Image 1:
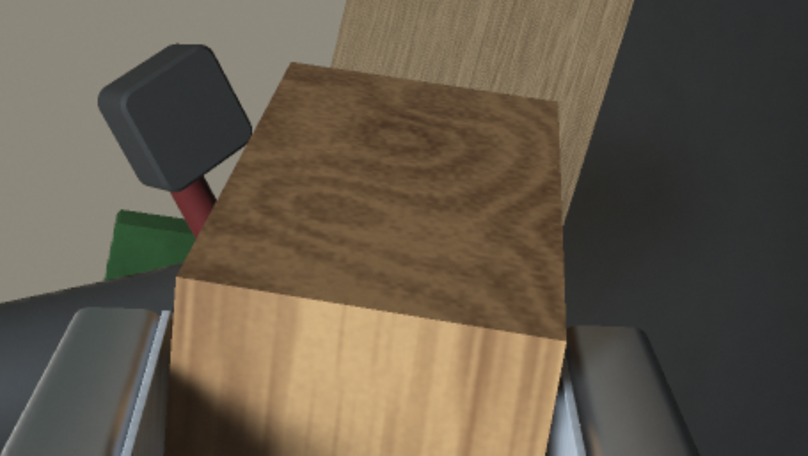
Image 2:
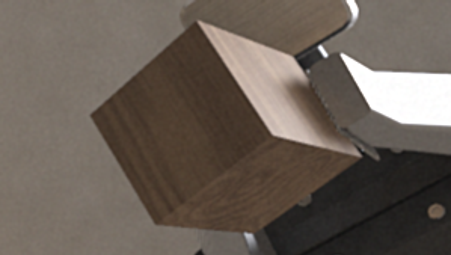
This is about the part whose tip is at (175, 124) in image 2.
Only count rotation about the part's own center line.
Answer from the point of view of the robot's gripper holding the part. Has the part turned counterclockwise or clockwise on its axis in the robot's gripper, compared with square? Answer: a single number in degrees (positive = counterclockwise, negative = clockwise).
-4
